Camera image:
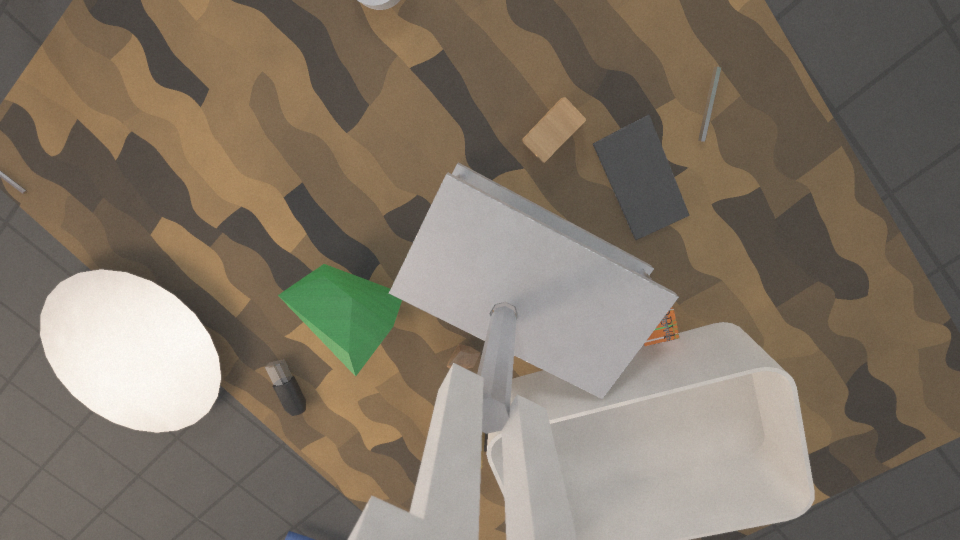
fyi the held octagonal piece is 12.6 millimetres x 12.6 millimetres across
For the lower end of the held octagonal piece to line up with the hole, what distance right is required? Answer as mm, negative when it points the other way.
0.1
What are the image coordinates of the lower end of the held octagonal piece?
(503, 318)
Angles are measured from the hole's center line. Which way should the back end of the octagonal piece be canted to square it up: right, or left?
It should be canted right.
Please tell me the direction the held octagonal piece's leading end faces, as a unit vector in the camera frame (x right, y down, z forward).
[0.10, -0.24, 0.96]
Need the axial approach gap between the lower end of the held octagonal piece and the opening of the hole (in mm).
2.3
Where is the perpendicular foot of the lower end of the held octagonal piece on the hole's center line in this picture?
(503, 316)
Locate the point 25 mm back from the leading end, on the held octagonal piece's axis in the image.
(500, 336)
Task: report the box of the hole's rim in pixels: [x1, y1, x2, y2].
[491, 303, 516, 326]
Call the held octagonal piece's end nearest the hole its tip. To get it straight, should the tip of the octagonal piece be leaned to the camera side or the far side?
Lean it 6° to the camera side.
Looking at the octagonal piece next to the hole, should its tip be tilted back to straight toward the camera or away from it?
Its tip should be tilted back toward the camera.
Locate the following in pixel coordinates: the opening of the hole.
(504, 314)
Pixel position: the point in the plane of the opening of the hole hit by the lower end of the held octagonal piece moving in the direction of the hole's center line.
(503, 316)
